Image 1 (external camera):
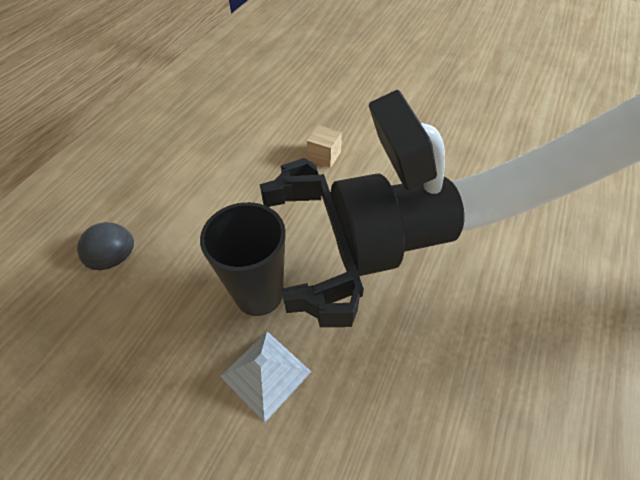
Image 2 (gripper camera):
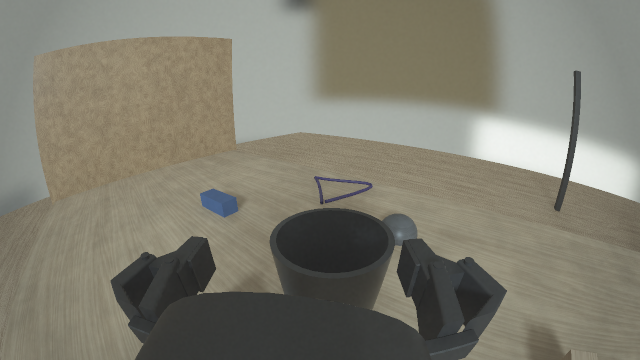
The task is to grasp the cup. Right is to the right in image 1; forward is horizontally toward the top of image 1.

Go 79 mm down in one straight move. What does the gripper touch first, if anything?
The table
